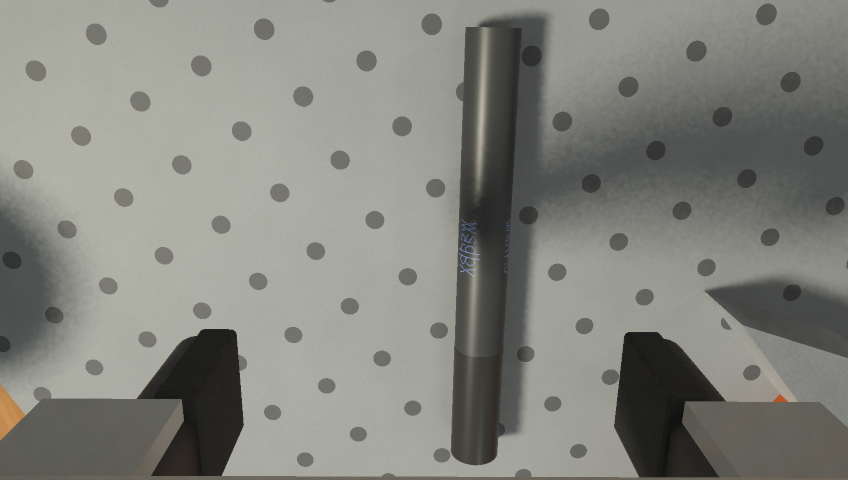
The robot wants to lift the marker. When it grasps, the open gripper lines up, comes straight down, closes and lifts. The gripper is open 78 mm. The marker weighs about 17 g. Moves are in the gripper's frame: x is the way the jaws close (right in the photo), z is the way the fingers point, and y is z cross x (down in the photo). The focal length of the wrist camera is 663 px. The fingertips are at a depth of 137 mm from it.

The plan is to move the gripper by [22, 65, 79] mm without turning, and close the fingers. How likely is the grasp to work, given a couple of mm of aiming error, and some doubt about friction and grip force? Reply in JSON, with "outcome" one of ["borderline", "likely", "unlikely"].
{"outcome": "likely"}

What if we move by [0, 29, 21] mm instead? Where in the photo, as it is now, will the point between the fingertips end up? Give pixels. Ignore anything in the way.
[426, 442]

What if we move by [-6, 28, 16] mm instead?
[403, 449]

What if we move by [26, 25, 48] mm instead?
[516, 374]

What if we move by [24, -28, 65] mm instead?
[510, 179]

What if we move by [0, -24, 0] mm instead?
[432, 271]

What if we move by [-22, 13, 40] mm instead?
[346, 348]
